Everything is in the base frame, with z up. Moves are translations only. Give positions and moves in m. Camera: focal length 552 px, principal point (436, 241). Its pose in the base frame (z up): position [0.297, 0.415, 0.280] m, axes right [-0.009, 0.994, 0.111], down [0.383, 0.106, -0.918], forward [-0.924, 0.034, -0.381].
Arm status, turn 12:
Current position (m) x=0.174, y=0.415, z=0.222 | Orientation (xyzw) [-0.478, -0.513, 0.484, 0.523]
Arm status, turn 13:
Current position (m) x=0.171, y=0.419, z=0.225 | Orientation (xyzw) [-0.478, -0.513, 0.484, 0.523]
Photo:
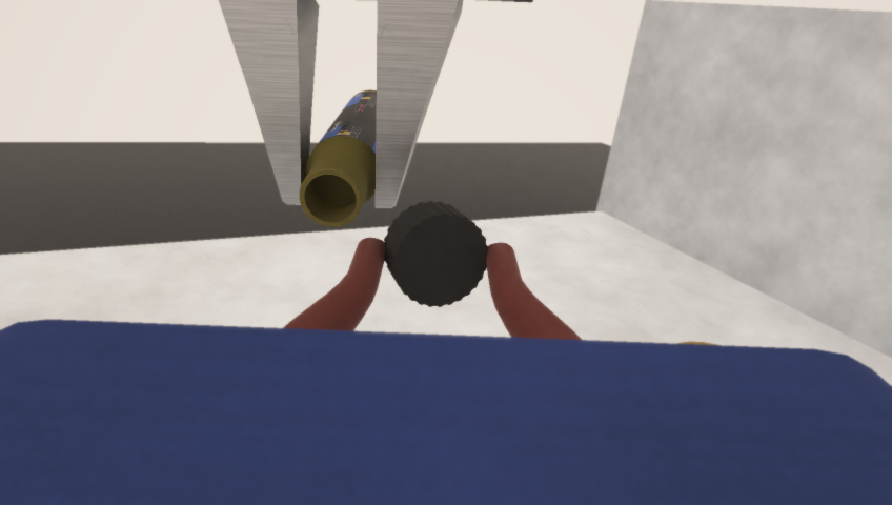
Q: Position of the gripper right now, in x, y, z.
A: x=0.171, y=0.419, z=0.225
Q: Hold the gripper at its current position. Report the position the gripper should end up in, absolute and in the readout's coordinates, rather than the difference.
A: x=0.171, y=0.419, z=0.225
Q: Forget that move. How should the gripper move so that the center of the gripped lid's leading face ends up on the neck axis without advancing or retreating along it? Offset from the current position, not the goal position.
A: x=0.000, y=-0.028, z=0.003
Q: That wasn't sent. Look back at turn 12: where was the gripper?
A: x=0.174, y=0.415, z=0.222
